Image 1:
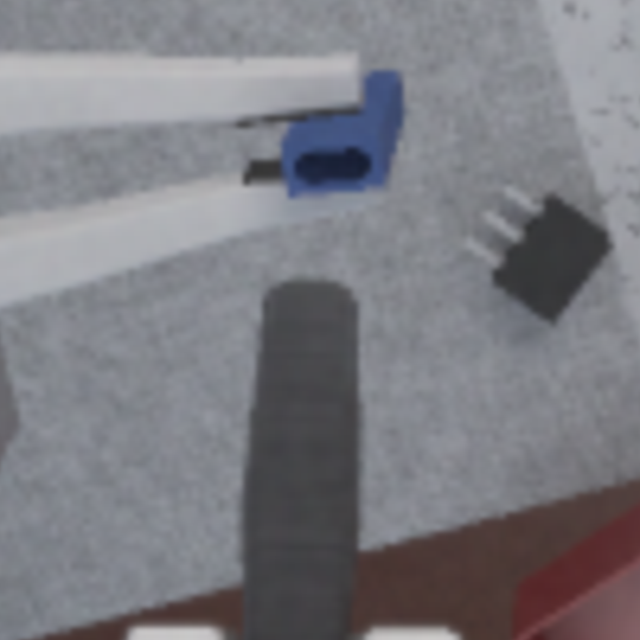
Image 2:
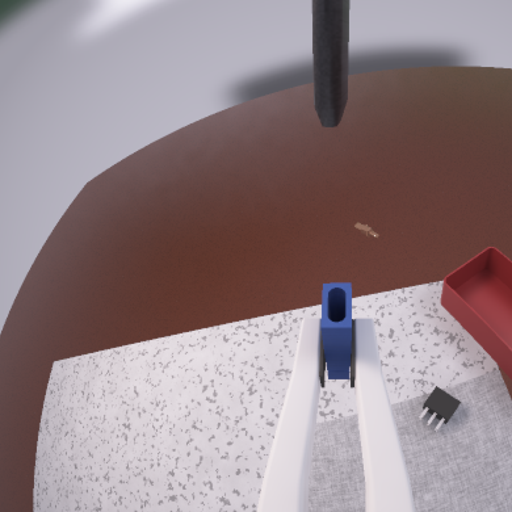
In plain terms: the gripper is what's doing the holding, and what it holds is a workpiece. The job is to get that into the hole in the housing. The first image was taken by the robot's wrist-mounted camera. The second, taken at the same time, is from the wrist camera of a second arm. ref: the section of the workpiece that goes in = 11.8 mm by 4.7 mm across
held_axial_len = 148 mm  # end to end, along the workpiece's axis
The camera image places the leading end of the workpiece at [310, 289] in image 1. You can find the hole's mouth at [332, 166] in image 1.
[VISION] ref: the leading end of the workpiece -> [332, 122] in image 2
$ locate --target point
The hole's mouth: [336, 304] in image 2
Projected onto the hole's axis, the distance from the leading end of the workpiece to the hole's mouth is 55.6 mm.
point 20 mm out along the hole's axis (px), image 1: [317, 204]
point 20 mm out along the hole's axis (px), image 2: [335, 261]
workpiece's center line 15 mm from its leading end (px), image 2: [331, 45]
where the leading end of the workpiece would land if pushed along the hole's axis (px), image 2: [337, 294]
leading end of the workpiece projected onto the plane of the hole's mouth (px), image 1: [355, 164]

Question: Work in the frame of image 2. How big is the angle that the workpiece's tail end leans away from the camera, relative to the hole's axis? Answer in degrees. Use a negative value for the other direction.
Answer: 6.5

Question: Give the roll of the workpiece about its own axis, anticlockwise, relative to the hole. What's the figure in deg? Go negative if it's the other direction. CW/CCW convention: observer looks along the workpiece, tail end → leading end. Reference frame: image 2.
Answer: -8.6

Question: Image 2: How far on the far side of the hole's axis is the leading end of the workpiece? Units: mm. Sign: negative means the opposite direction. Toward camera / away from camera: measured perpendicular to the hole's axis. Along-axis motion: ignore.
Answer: 3.7

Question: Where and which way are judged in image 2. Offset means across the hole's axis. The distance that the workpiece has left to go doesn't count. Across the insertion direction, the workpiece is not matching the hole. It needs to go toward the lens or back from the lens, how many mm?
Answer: Toward the lens, 3.7 mm.

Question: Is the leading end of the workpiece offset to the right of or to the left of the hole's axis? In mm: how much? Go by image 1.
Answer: right, 3.4 mm

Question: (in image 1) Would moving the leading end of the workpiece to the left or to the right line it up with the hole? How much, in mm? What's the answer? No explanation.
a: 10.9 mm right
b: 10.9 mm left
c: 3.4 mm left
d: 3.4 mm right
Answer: c

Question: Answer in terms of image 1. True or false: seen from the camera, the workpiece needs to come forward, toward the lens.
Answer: False
